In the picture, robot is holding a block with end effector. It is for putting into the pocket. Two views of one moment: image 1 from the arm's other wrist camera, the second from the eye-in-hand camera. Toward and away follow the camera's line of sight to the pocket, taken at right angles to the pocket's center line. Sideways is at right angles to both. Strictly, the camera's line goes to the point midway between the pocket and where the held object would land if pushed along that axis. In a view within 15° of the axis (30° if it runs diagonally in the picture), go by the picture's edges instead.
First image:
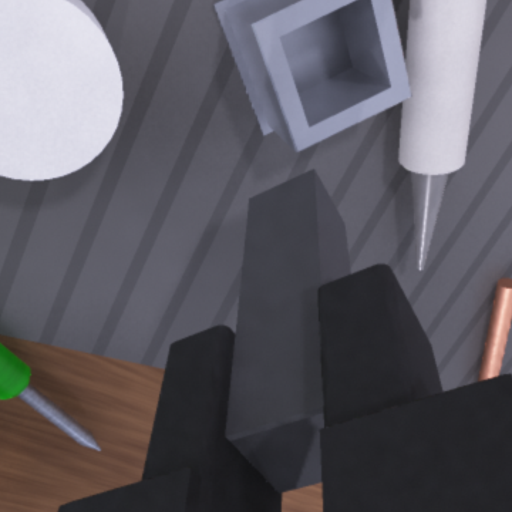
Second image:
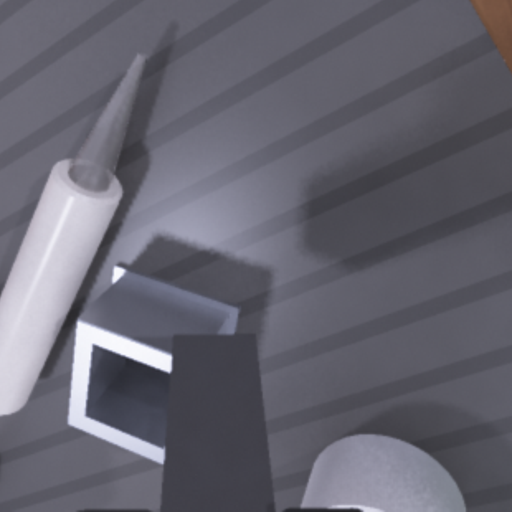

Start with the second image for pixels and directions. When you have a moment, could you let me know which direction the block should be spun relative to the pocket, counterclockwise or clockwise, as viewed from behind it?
Clockwise

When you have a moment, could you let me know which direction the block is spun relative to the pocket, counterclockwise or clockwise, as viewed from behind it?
Counterclockwise

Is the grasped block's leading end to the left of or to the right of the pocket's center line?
Right

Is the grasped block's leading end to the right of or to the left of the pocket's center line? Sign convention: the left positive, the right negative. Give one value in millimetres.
-12

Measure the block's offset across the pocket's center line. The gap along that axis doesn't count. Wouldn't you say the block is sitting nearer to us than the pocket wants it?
Yes

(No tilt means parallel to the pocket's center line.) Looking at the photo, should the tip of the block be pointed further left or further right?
It should be pointed further right.

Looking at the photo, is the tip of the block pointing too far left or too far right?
It's pointing too far left.
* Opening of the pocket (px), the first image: (338, 63)
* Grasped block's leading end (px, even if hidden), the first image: (297, 210)
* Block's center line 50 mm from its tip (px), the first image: (300, 378)
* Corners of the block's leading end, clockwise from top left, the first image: (252, 198), (313, 170), (341, 221), (283, 246)
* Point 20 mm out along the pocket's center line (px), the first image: (379, 85)
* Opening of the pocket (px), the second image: (128, 396)
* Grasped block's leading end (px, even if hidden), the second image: (215, 367)
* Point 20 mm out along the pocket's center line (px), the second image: (84, 456)
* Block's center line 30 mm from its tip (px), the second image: (217, 490)
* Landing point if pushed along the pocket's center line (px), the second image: (229, 342)
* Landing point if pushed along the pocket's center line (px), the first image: (284, 194)
